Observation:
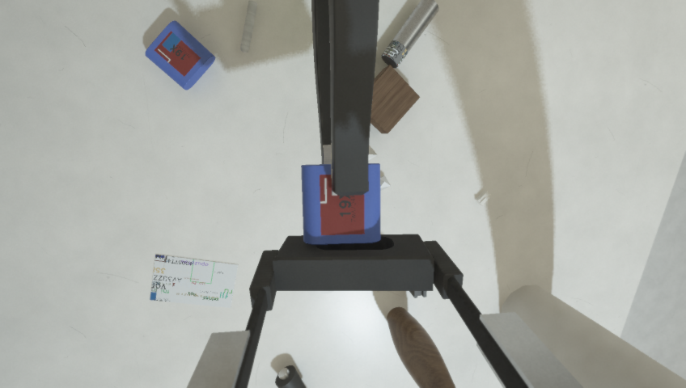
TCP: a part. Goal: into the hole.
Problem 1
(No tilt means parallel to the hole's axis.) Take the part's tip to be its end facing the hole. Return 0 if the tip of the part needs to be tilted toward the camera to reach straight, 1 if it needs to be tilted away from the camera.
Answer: 1
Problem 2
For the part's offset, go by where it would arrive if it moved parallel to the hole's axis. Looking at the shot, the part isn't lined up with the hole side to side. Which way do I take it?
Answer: Right
